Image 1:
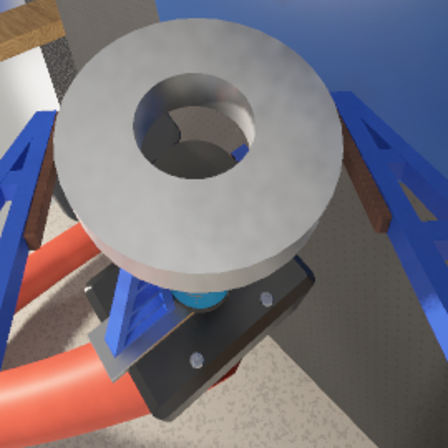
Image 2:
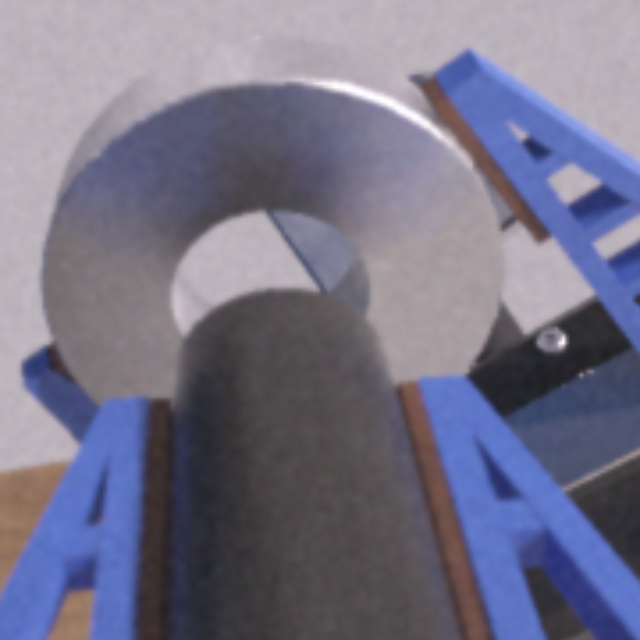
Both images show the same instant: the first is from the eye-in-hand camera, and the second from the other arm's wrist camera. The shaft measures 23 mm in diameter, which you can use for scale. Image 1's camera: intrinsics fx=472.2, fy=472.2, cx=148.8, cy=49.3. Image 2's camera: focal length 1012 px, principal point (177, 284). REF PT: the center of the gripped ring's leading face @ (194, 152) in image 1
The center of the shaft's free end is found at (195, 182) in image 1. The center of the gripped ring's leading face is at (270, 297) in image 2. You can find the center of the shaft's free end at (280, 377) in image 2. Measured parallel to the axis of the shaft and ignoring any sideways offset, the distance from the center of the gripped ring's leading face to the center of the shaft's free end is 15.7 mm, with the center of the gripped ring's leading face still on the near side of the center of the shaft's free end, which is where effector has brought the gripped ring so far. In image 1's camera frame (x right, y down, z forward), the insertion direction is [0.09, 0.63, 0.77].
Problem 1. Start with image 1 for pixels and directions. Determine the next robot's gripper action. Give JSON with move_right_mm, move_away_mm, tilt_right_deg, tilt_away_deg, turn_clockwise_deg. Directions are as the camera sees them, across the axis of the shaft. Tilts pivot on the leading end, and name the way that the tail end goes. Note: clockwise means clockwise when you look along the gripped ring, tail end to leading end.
{"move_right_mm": -0.1, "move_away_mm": 0.0, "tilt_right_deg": 0, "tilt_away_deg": 0, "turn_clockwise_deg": 0}
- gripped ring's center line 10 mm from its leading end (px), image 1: (193, 129)
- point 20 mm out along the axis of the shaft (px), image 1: (193, 143)
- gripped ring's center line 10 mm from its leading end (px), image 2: (266, 254)
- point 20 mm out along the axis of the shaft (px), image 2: (269, 278)
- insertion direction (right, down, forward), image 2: [-0.02, 0.54, -0.84]
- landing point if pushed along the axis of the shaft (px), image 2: (279, 378)
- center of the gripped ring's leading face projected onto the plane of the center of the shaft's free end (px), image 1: (195, 182)
